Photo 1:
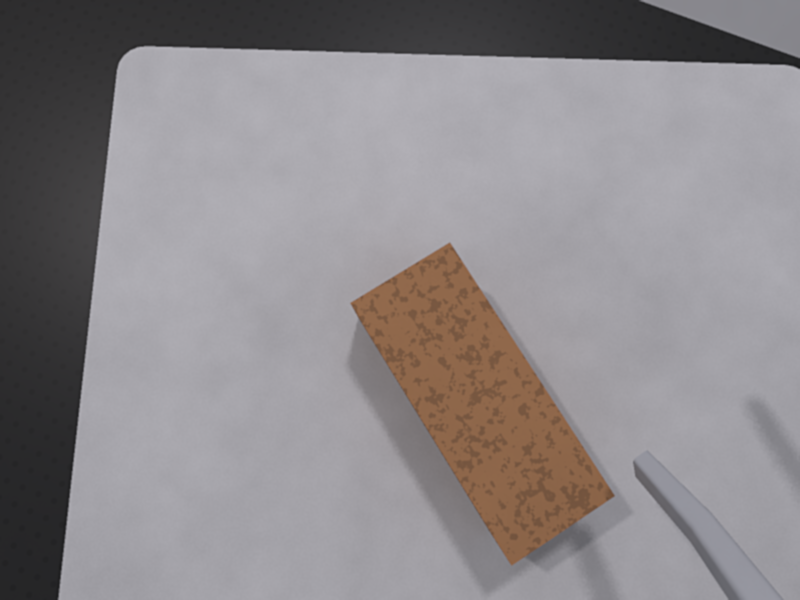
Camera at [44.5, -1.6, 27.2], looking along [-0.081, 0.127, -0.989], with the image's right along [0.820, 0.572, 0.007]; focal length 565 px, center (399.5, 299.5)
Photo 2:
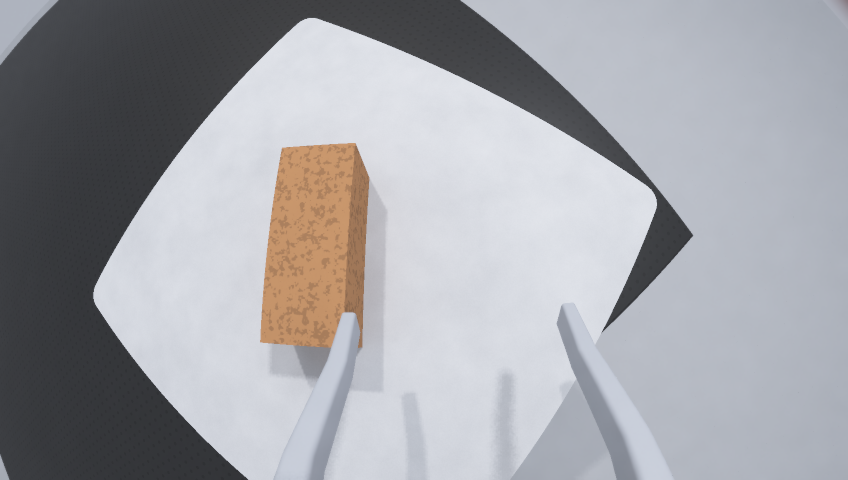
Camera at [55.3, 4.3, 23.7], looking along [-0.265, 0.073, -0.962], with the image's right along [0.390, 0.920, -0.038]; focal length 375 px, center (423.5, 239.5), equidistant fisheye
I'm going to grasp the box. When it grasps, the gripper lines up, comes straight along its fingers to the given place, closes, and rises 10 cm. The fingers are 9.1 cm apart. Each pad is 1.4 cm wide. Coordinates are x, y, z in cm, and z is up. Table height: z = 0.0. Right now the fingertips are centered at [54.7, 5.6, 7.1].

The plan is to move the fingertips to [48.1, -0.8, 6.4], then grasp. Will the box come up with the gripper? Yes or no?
No

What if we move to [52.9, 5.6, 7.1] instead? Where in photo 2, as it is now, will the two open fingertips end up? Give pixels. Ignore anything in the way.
[343, 286] and [541, 278]

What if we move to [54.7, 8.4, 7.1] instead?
[415, 300] and [607, 288]
